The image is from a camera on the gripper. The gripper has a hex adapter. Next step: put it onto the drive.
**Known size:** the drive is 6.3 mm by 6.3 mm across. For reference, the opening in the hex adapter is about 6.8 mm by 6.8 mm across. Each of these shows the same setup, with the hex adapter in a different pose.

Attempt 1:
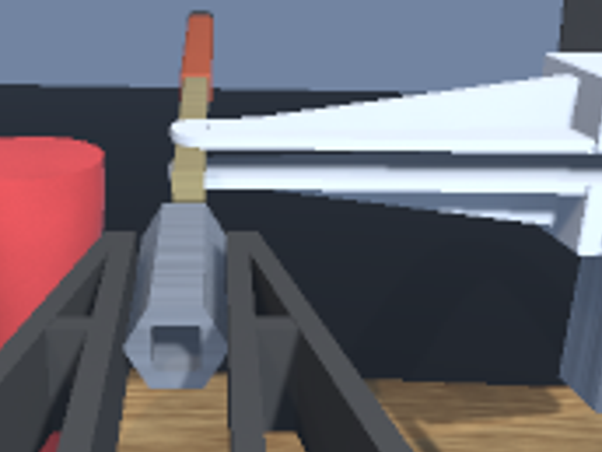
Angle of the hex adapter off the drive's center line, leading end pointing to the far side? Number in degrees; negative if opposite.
0
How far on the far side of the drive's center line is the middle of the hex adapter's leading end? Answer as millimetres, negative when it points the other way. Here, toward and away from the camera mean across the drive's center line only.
0.0
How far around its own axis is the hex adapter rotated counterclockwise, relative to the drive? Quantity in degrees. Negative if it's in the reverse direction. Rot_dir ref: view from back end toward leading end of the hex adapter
0
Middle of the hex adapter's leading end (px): (184, 237)
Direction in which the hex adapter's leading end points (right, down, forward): [0.00, -0.31, 0.95]

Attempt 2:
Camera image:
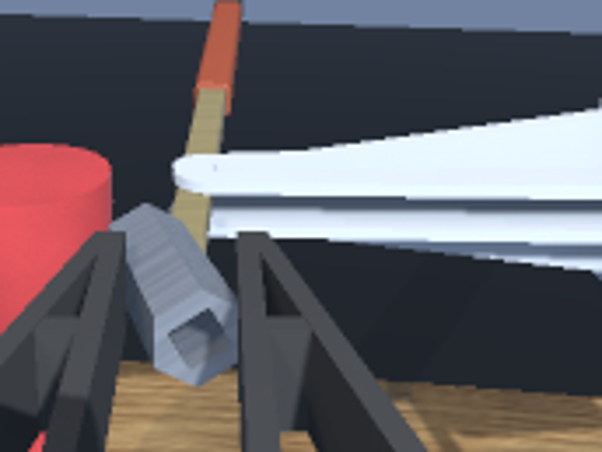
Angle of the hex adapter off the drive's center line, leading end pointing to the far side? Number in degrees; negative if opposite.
+11
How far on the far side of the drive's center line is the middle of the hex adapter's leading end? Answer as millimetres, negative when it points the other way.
-0.1
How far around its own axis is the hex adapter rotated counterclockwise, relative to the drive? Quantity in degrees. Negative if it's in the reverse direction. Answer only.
+27
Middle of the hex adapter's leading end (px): (144, 242)
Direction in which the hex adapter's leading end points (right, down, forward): [-0.27, -0.25, 0.93]
